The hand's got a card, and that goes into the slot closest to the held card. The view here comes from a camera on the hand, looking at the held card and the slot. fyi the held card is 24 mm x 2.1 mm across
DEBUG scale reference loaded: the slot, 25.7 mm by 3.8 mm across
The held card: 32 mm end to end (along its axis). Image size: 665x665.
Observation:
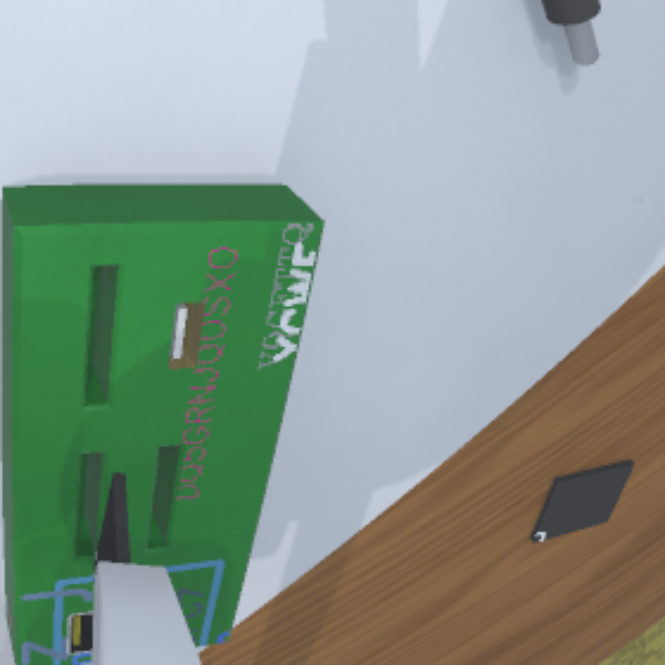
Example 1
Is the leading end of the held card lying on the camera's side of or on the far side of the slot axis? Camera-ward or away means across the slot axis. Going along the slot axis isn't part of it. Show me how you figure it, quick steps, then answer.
Leading end at [108, 521], slot at [89, 509]
Gap along the axis ≈ 1.4 mm
Pushed straight in, it lands at [106, 516]
Its miss has a component of 11.3 px away from the camera
Scale that way ≈ 3.84 px/mm
Offset = 11.3 / 3.84 = 2.9 mm
=> far side
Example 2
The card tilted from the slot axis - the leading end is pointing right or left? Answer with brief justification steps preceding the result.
Leading end at [108, 521]
10 mm back along its center line: [109, 560]
If it were straight, that would be at [121, 559]
The difference has a component of 10.8 px left
At about 5.69 px/mm, that's 10.8 / 5.69 = 1.9 mm
Its back end leans asin(1.9 / 10) = 11° that way, so its leading end points right
=> right
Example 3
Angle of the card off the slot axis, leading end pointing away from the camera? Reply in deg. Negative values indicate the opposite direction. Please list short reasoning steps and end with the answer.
If it were straight, the card would be seen about 46° from end-on
It's seen about 43° from end-on
Its back end leans 46 - 43 = 3° towards the camera, so its leading end points away from the camera
=> +3
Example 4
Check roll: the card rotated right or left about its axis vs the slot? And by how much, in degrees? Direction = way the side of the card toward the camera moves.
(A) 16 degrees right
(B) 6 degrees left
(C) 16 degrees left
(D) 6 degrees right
D
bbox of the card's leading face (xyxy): [93, 471, 125, 566]
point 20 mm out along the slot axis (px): [114, 589]
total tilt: 11 degrees
